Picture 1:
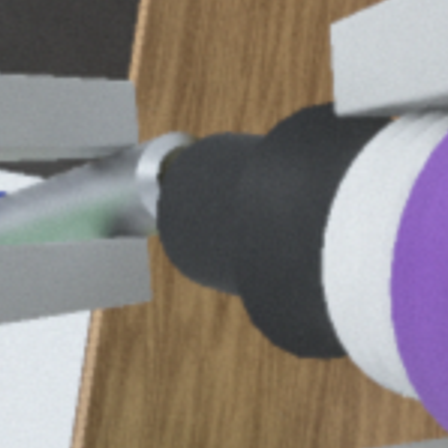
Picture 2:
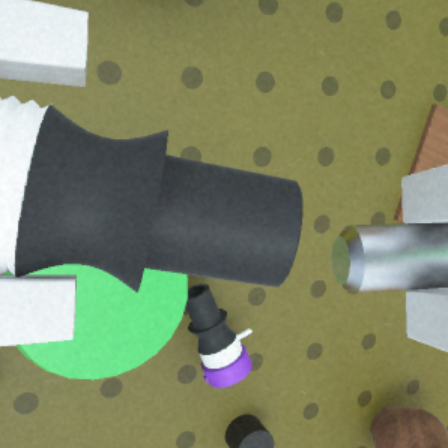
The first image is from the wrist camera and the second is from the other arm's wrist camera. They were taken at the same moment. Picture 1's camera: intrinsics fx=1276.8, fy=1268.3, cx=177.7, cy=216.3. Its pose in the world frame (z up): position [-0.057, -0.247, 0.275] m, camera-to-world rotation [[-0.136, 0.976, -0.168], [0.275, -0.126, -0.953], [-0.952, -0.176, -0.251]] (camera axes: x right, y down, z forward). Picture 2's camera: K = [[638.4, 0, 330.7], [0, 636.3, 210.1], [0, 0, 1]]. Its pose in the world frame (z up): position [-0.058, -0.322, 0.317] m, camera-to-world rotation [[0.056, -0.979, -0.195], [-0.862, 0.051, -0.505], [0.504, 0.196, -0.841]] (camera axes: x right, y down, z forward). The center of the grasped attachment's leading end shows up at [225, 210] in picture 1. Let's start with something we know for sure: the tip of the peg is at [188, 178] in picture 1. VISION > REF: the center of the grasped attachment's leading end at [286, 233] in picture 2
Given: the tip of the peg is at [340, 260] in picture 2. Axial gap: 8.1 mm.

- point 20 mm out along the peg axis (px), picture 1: [287, 149]
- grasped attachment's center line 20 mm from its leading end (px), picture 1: [349, 234]
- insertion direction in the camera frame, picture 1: [-0.42, 0.10, 0.90]
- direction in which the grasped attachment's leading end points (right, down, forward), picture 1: [-0.47, -0.10, 0.88]
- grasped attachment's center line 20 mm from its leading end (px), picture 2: [137, 208]
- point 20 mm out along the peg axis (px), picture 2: [199, 267]
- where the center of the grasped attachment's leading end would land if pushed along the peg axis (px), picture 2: [340, 231]
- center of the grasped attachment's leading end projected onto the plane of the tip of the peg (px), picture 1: [188, 218]
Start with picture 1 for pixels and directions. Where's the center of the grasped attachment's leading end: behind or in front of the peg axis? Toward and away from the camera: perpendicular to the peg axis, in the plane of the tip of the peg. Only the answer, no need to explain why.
in front
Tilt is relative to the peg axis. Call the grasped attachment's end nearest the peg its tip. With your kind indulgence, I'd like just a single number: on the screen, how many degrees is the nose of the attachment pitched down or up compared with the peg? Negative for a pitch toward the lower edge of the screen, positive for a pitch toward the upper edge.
+12°
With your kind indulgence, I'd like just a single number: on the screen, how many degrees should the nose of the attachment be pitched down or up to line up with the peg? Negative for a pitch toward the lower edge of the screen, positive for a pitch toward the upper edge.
-12°
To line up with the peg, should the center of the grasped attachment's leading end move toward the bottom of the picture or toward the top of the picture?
up
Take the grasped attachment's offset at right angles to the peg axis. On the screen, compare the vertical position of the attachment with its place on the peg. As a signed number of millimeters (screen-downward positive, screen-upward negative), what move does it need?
-4 mm
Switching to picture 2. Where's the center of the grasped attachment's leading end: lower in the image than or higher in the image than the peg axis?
higher
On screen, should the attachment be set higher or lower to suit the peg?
lower
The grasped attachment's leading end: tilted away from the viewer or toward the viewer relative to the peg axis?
toward
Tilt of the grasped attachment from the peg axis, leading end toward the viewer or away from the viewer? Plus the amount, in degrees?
2 deg toward
